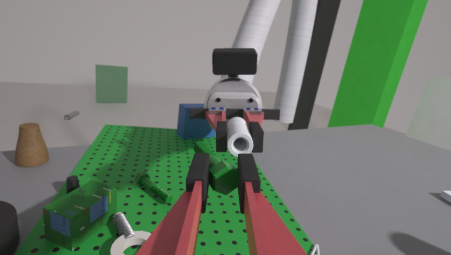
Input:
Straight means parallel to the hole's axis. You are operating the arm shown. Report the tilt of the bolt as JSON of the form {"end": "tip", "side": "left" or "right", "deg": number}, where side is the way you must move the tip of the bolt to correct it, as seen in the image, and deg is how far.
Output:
{"end": "tip", "side": "right", "deg": 20}
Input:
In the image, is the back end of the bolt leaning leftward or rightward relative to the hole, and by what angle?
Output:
Rightward, 20°
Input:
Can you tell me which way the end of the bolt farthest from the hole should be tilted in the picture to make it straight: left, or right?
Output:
Left
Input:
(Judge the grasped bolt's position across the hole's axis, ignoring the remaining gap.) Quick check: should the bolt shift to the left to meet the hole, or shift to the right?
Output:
It should shift to the right.
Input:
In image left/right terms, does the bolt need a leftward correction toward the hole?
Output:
No
